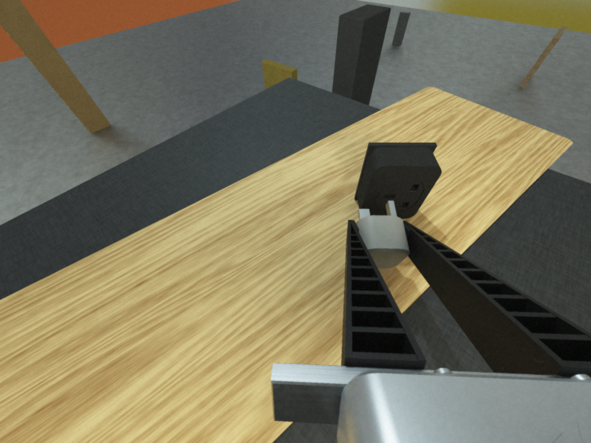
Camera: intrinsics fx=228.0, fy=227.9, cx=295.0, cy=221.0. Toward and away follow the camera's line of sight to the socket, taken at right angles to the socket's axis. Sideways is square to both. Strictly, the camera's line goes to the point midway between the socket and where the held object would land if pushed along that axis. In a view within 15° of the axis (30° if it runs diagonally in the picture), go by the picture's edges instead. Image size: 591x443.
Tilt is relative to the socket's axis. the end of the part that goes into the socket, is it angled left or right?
right

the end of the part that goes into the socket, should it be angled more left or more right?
left

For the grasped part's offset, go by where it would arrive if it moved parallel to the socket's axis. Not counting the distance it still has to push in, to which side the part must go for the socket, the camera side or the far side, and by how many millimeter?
To the far side, 14.7 mm.

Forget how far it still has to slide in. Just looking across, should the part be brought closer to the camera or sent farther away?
farther away

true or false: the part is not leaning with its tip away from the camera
true

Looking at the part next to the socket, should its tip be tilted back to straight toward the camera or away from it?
Its tip should be tilted back away from the camera.

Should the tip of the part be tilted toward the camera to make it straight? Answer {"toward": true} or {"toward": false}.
{"toward": false}

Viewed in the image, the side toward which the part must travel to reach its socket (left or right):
Right

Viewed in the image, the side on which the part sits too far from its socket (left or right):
Left

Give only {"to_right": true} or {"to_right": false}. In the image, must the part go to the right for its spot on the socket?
{"to_right": true}
